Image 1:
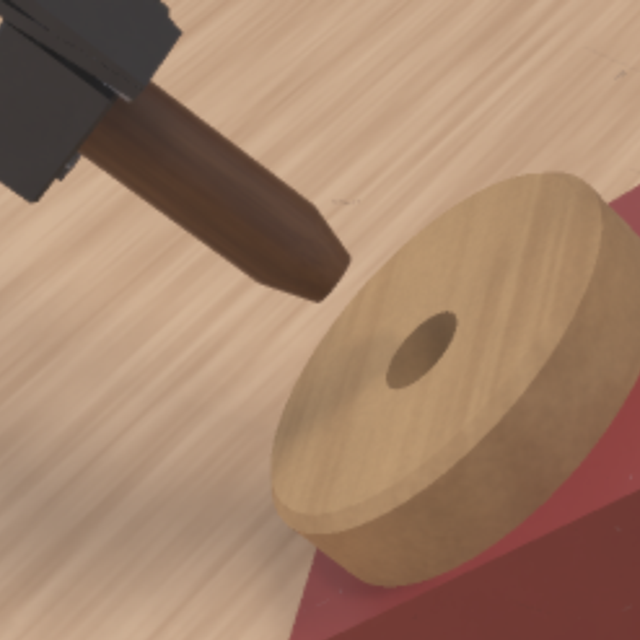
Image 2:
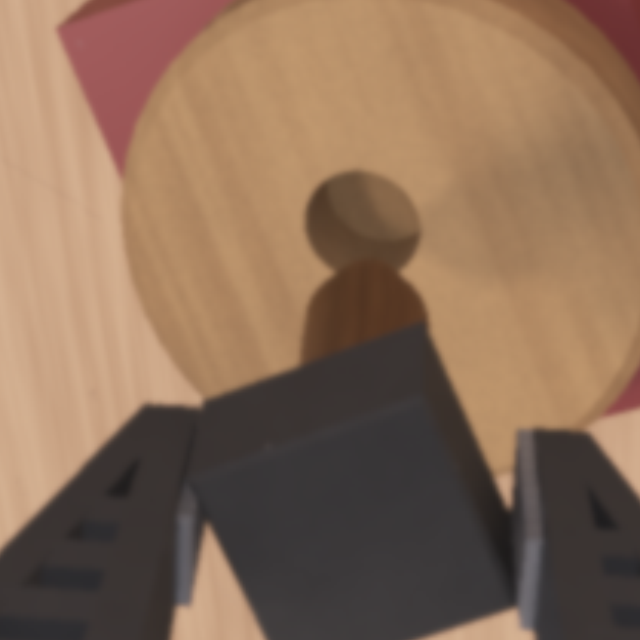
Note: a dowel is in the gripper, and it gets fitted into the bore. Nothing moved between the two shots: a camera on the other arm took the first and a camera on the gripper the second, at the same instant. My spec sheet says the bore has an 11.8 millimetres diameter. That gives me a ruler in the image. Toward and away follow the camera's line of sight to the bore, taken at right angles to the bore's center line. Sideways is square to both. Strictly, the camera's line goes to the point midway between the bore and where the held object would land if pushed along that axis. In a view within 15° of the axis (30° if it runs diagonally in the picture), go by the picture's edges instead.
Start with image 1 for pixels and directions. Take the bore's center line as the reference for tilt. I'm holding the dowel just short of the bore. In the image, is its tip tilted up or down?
Up

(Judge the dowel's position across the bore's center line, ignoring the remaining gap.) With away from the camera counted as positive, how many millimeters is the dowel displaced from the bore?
3.4 mm

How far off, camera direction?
3.4 mm too far from the camera.

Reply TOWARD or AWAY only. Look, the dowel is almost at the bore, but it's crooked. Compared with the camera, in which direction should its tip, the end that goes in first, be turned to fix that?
AWAY

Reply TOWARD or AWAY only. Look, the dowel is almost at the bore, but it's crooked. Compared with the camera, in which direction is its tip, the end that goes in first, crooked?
TOWARD
